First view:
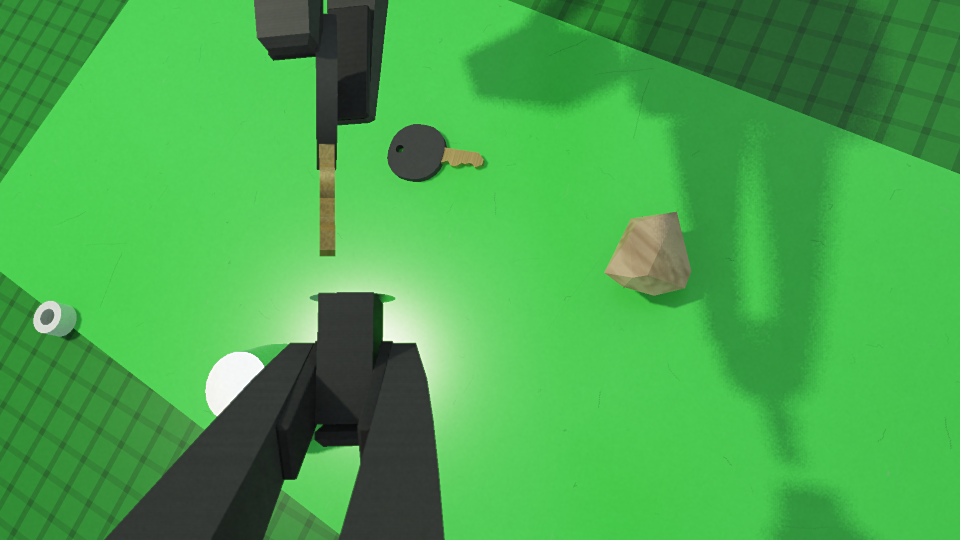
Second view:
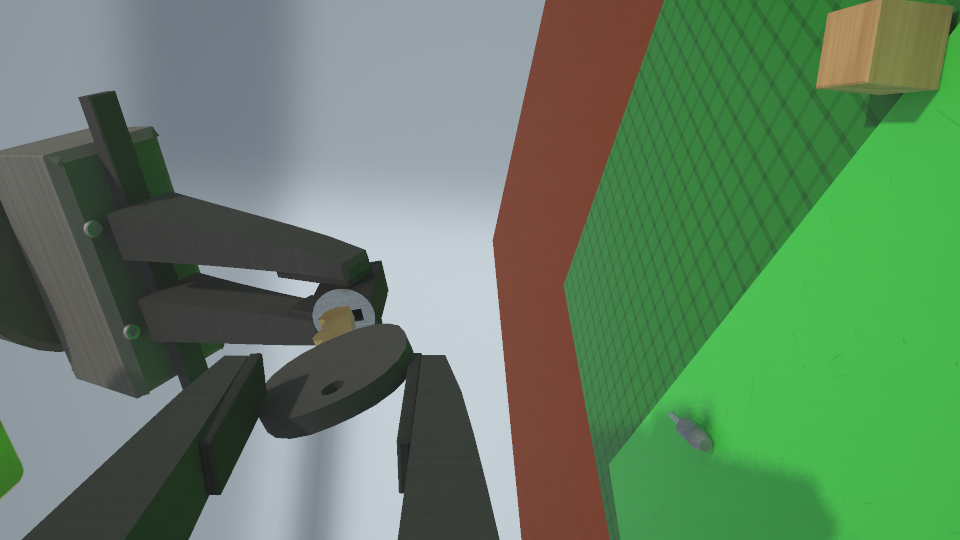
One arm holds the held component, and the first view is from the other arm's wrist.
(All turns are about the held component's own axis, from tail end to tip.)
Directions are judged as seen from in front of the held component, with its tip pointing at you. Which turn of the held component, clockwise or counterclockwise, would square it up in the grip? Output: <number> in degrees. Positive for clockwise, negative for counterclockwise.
-22
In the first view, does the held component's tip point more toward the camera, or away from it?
Toward
